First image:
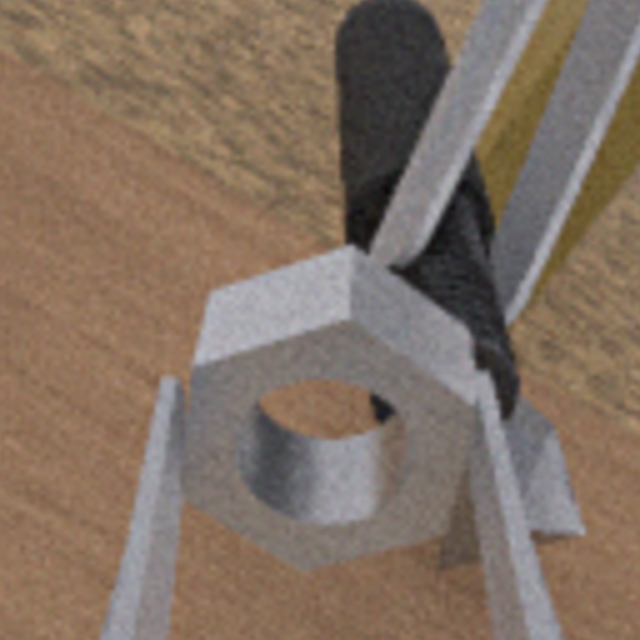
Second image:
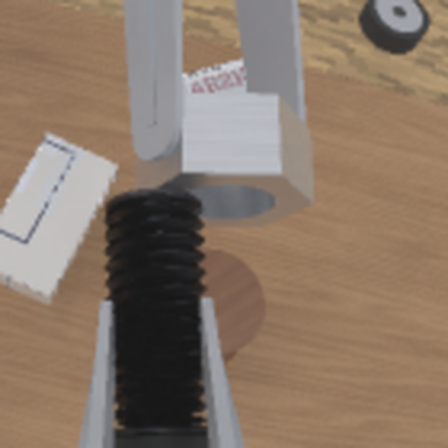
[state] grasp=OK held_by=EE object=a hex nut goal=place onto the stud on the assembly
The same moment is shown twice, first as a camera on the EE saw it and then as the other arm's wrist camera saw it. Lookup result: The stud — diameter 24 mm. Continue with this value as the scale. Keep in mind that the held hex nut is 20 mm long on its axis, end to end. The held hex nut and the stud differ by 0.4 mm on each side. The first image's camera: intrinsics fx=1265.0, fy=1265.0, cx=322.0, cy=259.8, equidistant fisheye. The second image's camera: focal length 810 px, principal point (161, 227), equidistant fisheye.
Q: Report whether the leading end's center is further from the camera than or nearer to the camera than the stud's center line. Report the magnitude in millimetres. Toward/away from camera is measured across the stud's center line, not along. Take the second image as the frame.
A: Further, 7.4 mm
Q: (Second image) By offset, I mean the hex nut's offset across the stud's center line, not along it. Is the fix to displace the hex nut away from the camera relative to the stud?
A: No
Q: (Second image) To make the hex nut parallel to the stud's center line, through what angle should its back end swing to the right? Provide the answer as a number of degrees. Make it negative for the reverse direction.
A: -3
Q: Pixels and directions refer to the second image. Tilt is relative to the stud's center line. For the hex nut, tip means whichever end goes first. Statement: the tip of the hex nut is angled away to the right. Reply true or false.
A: false
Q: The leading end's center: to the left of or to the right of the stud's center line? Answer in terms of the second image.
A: Right
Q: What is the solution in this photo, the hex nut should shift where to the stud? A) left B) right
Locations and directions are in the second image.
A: A
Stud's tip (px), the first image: (446, 397)
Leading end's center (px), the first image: (329, 372)
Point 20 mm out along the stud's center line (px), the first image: (458, 478)
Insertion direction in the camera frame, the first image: [-0.01, -0.49, 0.87]
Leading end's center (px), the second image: (225, 203)
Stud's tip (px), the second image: (153, 203)
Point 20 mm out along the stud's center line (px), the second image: (150, 126)
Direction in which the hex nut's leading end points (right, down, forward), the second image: [-0.02, 0.95, -0.32]
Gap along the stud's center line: 1.8 mm
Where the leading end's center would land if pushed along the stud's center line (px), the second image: (226, 210)
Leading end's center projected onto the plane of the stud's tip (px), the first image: (329, 366)
